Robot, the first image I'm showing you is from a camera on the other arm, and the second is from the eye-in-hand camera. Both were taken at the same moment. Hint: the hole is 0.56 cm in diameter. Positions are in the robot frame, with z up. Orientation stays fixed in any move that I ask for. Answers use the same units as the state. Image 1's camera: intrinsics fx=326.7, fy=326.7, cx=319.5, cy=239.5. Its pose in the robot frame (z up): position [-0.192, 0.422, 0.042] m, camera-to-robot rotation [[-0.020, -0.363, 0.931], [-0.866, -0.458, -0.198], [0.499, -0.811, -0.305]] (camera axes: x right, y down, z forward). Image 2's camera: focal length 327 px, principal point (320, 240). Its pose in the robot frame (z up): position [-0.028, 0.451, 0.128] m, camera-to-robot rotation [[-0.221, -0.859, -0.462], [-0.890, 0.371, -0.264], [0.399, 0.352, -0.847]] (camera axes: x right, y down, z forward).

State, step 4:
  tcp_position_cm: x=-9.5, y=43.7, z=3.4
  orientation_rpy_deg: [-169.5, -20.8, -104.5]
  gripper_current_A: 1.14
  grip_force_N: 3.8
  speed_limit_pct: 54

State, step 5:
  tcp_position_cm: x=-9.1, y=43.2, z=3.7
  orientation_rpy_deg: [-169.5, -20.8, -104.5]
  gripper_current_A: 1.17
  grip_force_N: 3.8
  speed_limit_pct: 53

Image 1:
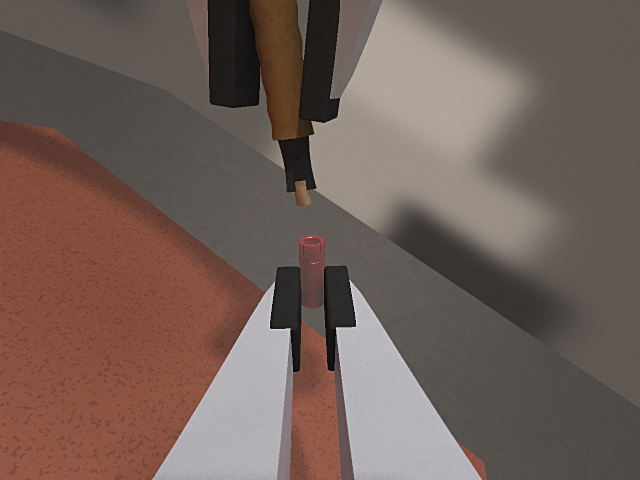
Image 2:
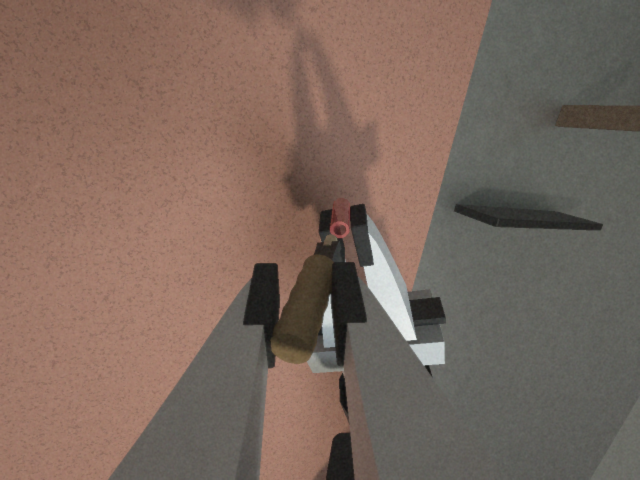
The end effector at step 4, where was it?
x=-9.5, y=43.7, z=3.4
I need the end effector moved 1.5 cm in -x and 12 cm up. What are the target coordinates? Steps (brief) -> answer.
Now at x=-9.1, y=43.2, z=3.7
Move by x=-1.5, y=0.0, z=12.0
x: -9.1 - 1.5 = -10.6
y: 43.2 + 0.0 = 43.2
z: 3.7 + 12.0 = 15.7
Final answer: x=-10.6, y=43.2, z=15.7
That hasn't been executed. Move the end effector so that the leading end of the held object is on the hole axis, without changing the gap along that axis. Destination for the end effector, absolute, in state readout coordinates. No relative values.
x=-9.4, y=43.0, z=3.8
